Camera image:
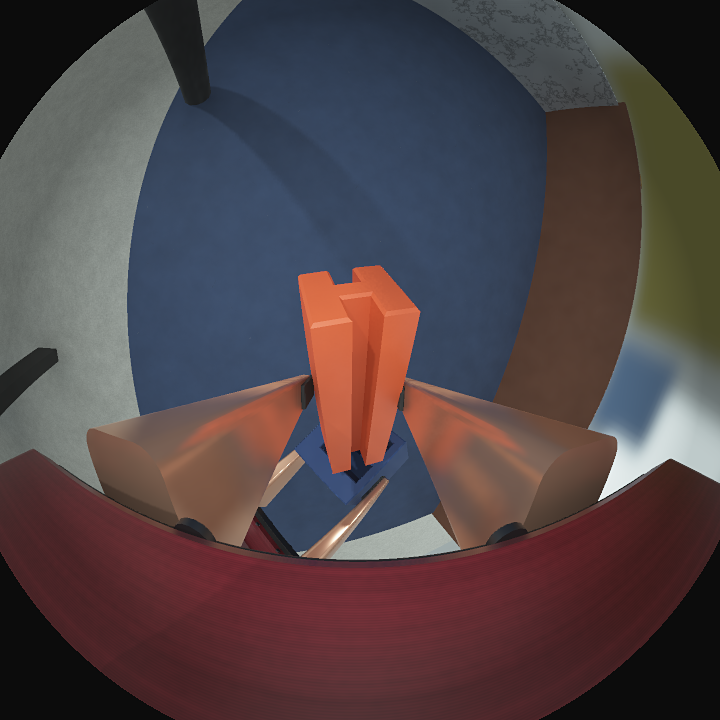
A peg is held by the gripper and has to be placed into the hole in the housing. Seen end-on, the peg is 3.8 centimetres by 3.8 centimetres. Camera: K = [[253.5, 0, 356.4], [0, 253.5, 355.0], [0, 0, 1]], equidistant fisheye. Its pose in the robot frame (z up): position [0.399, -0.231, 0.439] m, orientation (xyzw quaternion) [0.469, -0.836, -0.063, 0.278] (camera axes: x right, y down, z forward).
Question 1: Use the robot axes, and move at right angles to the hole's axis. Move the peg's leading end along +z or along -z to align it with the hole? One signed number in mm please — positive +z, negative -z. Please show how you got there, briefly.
Move right ≈ 1.3 mm, along [-0.22, -0.84, 0.50]
Move down in the image ≈ -2.6 mm, along [-0.33, 0.55, 0.77]
z: 1.3 × 0.5 + -2.6 × 0.77 = -1.4 mm
Answer: -1.4

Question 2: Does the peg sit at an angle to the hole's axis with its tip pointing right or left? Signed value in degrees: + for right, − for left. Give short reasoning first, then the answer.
Tip at (351, 446)
50 mm back along its center line: (351, 411)
If it were straight, that would be at (331, 427)
The difference has a component of 18.4 px right
At about 1.61 px/mm, that's 18.4 / 1.61 = 11.4 mm
Its tail end leans asin(11.4 / 50) = 13° that way, so its tip points left
Answer: -13

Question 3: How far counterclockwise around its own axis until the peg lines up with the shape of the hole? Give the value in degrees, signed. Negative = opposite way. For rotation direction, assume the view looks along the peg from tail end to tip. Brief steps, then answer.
Across its tip, its midline runs from (328, 451) to (372, 440)
Matched to the hole, that would run from (333, 460) to (367, 432)
So it's rolled about 27° clockwise
Answer: 27

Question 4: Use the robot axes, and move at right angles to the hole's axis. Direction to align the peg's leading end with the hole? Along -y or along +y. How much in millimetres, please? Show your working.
Move right ≈ 1.3 mm, along [-0.22, -0.84, 0.50]
Move down in the image ≈ -2.6 mm, along [-0.33, 0.55, 0.77]
y: 1.3 × -0.84 + -2.6 × 0.55 = -2.5 mm
Answer: 2.5 mm -y

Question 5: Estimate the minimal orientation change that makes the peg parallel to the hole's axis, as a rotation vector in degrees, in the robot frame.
[-7, -3, 16]

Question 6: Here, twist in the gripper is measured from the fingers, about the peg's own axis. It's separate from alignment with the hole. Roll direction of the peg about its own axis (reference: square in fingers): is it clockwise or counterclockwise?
Counterclockwise

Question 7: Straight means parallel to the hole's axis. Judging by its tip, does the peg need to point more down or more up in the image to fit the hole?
up

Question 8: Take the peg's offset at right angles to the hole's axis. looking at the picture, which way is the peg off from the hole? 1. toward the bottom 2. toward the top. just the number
1

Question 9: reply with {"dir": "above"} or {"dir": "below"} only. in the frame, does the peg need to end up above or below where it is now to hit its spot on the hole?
{"dir": "above"}

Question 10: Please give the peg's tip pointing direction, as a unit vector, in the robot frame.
[-0.89, 0.30, -0.33]

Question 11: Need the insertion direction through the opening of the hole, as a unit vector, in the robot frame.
[-0.92, 0.00, -0.40]

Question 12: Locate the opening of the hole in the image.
(355, 445)

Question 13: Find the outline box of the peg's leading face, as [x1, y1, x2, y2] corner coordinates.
[324, 422, 378, 472]

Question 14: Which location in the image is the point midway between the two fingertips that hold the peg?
(352, 385)

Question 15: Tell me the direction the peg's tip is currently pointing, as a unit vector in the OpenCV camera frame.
[-0.02, 0.71, 0.70]

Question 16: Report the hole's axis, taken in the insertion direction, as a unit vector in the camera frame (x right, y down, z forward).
[0.21, 0.54, 0.81]

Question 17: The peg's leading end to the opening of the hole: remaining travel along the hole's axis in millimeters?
Hard to tell from this far: about 3 to 25 mm. A closer look would help.

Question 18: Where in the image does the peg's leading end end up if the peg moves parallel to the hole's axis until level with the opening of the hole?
(353, 449)
